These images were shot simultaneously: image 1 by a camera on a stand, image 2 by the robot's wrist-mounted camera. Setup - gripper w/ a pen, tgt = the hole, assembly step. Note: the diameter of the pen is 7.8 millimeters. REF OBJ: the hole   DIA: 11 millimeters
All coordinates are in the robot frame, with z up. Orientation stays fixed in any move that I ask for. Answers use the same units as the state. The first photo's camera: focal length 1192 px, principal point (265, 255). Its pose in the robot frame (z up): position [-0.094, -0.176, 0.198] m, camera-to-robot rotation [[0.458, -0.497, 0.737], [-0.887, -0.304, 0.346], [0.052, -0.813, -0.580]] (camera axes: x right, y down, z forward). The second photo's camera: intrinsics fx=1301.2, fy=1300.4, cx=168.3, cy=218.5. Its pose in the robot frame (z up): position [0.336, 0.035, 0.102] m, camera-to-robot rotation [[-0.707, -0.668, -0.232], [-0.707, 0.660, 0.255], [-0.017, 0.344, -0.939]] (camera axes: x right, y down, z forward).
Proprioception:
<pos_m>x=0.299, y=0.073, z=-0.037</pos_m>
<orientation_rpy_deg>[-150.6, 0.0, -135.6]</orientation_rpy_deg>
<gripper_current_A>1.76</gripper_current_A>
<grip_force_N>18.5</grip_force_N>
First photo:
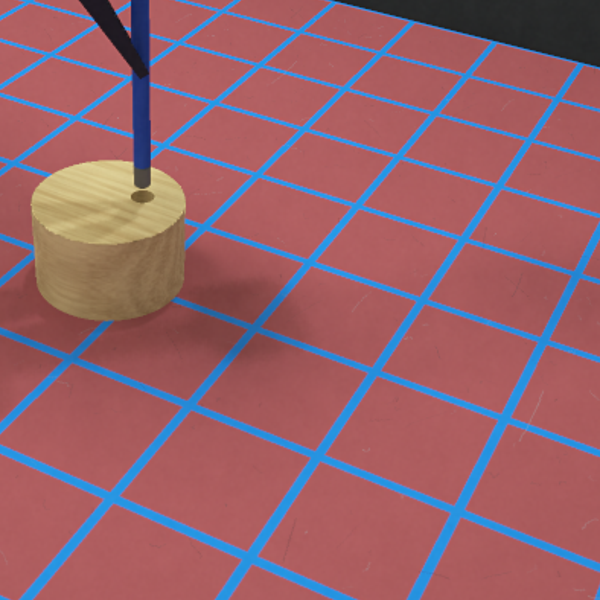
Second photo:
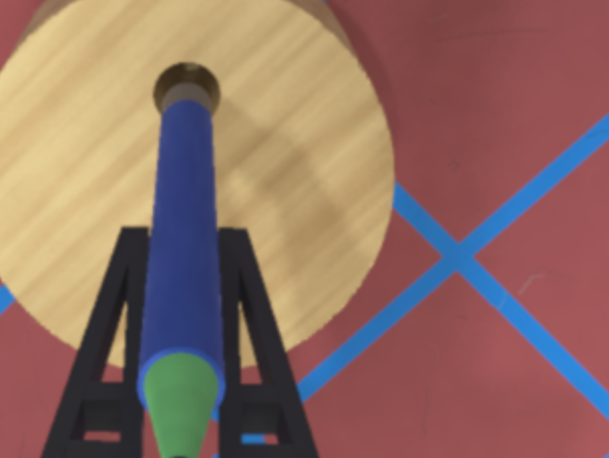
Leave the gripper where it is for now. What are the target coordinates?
x=0.299, y=0.073, z=-0.037
